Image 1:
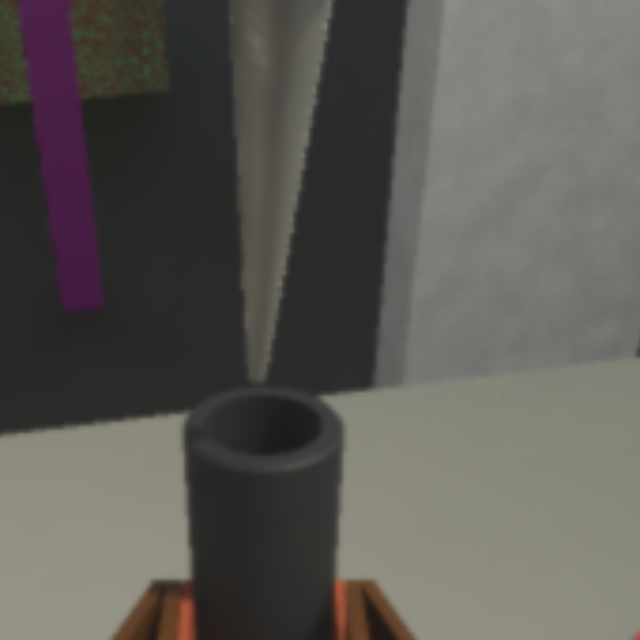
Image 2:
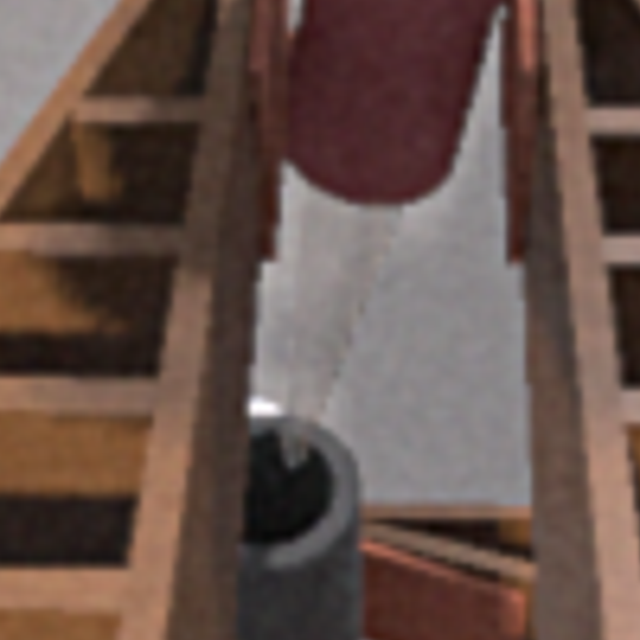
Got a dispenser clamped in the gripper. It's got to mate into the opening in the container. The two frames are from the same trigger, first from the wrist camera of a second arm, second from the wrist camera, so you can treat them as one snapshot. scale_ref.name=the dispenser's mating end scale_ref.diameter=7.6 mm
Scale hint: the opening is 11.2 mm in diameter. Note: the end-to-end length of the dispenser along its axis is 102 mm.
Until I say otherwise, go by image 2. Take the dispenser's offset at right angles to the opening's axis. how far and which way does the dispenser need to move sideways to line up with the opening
2 mm left
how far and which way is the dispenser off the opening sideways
2 mm right
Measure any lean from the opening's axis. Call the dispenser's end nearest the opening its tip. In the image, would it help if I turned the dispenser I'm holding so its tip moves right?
Yes
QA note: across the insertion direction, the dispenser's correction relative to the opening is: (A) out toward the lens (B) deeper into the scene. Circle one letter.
B
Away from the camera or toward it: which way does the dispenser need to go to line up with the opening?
away
